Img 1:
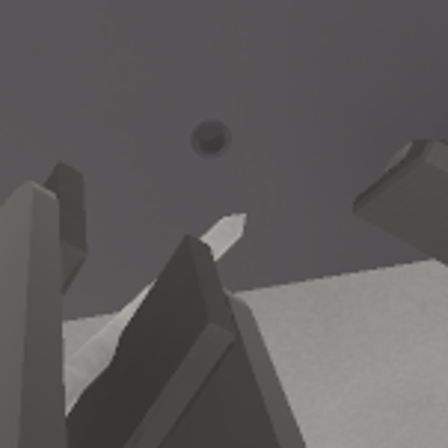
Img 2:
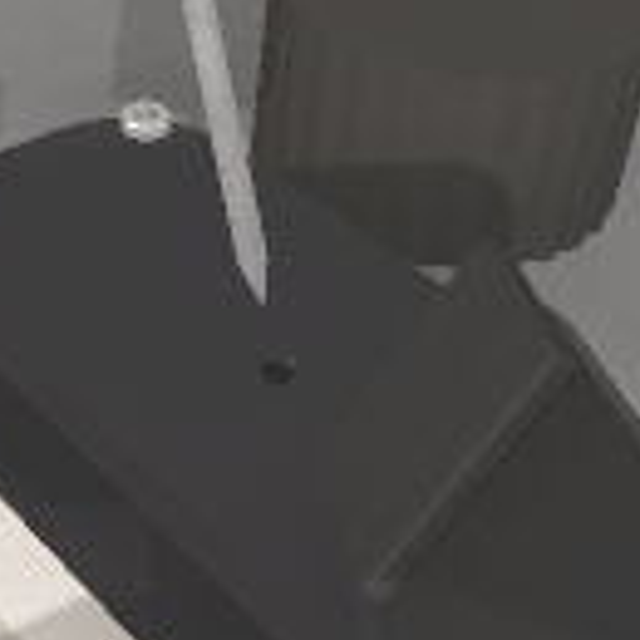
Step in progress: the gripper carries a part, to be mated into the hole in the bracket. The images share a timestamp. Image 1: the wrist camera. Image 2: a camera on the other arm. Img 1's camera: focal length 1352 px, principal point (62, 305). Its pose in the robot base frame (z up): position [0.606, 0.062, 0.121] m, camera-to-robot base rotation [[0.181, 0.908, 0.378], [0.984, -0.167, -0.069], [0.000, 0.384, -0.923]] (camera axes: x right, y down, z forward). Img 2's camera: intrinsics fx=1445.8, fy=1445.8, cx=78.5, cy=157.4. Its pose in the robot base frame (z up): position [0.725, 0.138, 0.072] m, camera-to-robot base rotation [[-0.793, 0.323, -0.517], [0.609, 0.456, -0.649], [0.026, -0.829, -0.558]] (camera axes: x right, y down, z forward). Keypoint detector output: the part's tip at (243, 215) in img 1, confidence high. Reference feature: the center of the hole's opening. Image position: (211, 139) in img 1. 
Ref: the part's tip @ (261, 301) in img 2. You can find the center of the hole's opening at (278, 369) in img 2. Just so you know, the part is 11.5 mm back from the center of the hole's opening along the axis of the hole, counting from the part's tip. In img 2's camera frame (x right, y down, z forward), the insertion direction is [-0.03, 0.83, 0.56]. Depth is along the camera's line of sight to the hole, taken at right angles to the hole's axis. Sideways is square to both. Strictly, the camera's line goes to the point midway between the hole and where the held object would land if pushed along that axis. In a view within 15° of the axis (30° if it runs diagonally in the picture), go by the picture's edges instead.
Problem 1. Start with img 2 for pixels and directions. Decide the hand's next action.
Tilt the part's back end 18° to the right and 20° toward the viewer, pivoting on its leading end. Move the part 2.2 mm to the right and 4.7 mm away from the viewer. Then push it straight in.
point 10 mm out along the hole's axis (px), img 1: (221, 166)
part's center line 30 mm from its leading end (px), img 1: (117, 335)
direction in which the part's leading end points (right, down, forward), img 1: [0.45, -0.38, 0.80]
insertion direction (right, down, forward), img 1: [0.00, -0.38, 0.92]
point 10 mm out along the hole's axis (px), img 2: (290, 285)
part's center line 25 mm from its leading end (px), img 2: (201, 19)
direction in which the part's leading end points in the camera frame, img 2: [0.22, 0.96, 0.18]
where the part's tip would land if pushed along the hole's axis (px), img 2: (249, 400)
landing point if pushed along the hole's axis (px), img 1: (230, 181)
